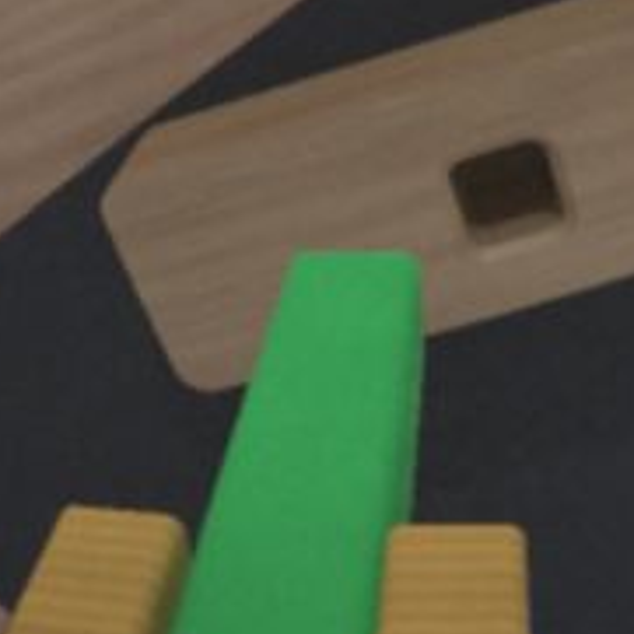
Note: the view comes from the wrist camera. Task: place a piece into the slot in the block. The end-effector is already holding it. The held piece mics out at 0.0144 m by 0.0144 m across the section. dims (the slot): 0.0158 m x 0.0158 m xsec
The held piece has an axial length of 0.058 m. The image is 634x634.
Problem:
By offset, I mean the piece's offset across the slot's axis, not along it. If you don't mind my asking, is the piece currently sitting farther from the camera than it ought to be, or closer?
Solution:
closer
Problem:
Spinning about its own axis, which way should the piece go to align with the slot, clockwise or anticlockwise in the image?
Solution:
It should go anticlockwise.
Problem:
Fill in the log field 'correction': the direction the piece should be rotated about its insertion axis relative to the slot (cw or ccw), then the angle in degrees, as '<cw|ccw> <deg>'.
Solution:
ccw 15.7
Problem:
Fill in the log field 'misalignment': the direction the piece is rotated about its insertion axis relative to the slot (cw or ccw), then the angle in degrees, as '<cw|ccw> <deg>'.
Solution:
cw 15.7
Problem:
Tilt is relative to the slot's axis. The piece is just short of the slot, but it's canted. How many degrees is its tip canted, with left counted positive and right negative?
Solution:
-3.7°
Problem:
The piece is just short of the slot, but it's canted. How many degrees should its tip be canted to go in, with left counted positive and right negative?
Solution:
+3.7°
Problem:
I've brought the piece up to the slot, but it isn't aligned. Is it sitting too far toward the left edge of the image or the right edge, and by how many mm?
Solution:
The left edge, 20 mm
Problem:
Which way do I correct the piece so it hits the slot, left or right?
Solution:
right
